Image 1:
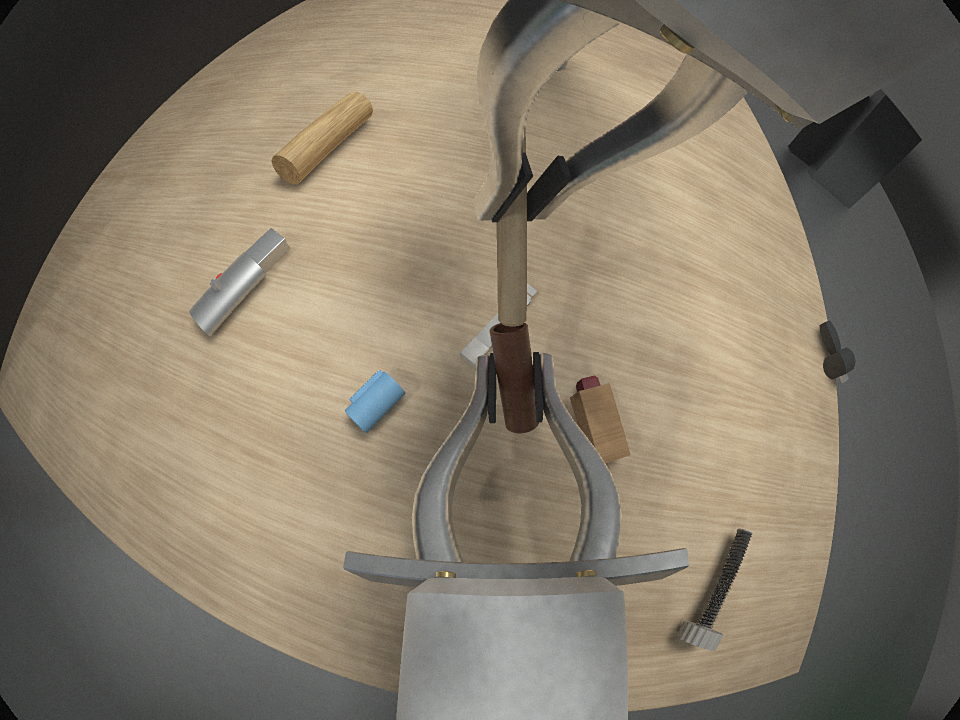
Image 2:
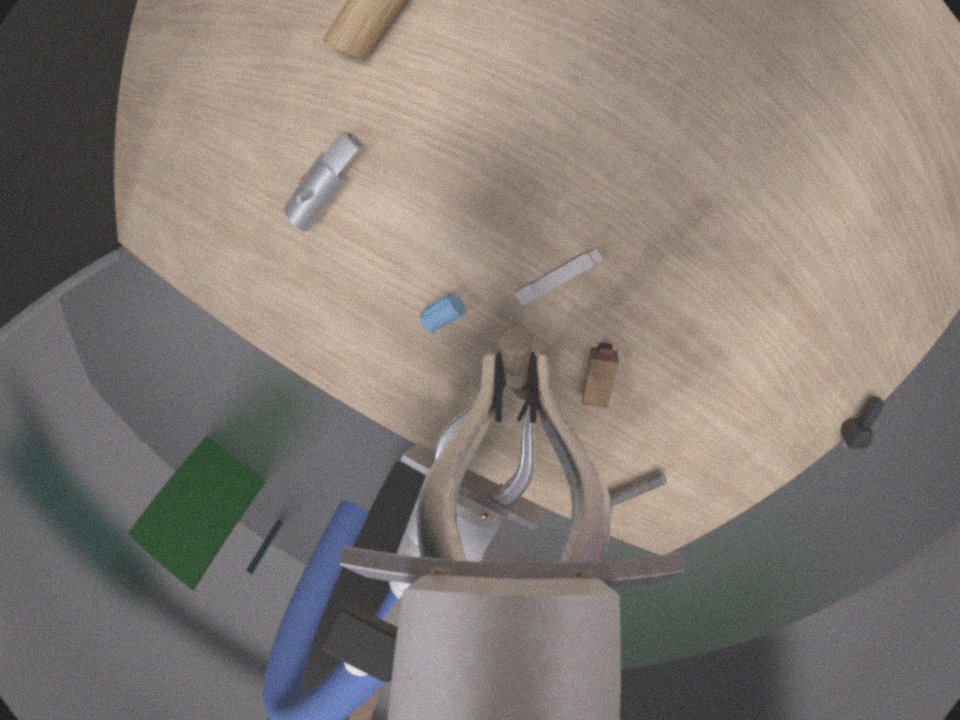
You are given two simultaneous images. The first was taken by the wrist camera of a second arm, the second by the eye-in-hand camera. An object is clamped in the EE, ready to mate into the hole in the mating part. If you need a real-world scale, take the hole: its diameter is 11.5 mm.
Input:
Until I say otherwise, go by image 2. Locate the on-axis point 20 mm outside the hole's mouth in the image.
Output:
(511, 363)
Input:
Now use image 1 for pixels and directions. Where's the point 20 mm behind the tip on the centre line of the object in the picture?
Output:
(512, 269)
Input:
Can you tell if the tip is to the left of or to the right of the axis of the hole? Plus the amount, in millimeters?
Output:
1.6 mm right
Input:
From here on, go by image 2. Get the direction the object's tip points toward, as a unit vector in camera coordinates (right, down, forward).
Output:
[0.09, 0.21, 0.97]
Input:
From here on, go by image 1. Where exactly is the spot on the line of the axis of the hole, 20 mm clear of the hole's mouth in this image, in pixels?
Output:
(500, 275)
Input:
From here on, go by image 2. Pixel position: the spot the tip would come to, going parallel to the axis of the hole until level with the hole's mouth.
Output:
(516, 379)
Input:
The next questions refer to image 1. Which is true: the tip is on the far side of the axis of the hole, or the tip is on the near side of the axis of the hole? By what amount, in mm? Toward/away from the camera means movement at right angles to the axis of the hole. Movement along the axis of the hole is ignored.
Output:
3.5 mm to the near side
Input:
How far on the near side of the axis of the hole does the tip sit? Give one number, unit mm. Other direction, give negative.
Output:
+3.5
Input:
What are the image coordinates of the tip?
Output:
(512, 322)
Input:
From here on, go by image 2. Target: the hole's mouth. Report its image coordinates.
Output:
(516, 372)
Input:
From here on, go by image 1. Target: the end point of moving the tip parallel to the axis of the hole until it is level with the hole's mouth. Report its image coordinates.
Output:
(513, 329)
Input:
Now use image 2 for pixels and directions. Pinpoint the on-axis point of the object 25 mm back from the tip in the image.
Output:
(516, 370)
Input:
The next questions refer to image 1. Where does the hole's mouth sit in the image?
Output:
(508, 327)
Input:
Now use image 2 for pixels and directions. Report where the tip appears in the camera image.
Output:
(516, 378)
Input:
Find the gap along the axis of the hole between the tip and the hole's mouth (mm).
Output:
2.6
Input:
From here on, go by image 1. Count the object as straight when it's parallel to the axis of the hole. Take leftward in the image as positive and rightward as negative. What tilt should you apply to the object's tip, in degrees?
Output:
-8°
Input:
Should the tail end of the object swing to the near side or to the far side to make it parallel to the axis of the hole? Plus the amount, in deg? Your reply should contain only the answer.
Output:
0°
